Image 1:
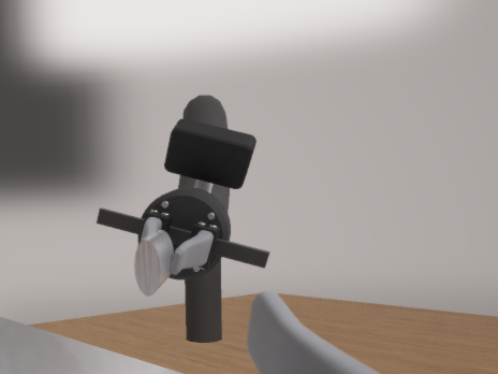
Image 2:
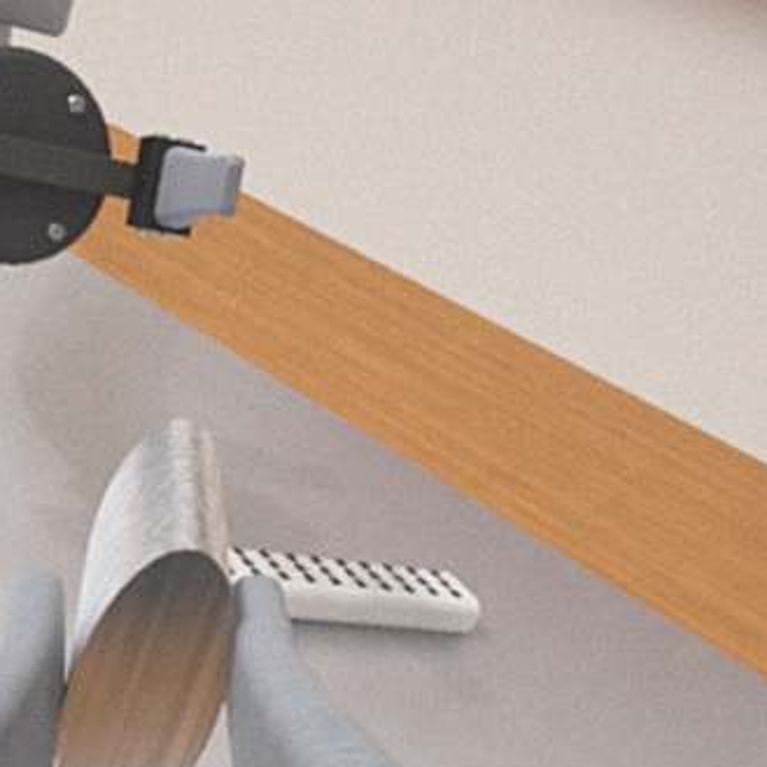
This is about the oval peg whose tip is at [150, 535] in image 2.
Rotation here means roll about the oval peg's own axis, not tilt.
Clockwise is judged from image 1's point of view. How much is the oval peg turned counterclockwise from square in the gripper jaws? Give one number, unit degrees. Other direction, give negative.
17
